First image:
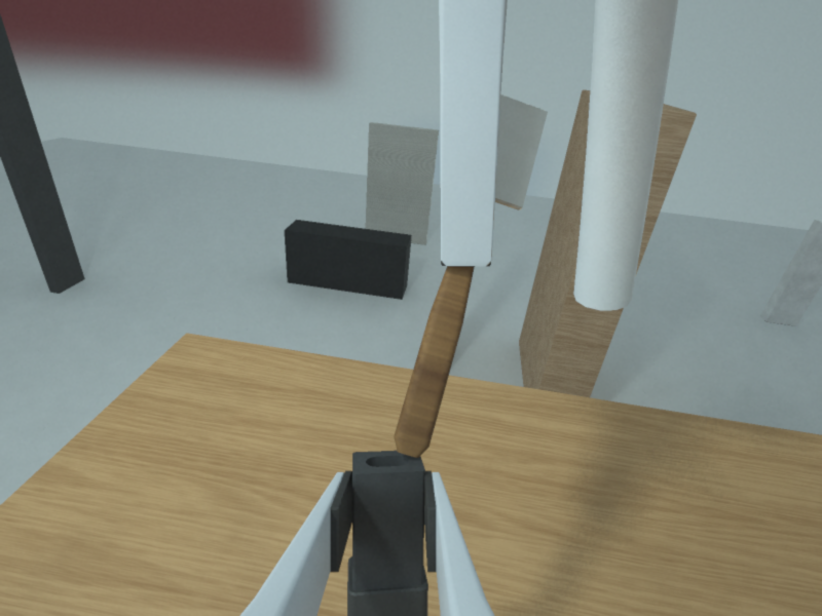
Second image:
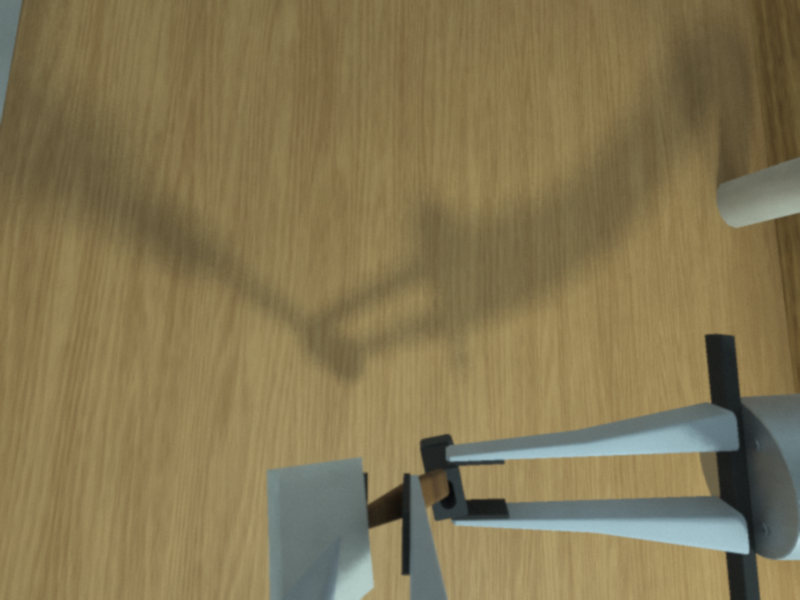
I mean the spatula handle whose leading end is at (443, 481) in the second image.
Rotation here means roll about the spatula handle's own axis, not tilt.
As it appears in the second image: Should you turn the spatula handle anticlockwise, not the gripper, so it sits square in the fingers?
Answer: No

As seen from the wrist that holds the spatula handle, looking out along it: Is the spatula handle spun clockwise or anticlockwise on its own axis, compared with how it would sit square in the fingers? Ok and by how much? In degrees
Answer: Anticlockwise, 9°

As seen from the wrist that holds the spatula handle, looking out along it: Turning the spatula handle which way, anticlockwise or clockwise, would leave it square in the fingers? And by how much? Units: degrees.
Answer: Clockwise, 9°

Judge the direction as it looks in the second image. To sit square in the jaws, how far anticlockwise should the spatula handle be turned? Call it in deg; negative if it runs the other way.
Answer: -9
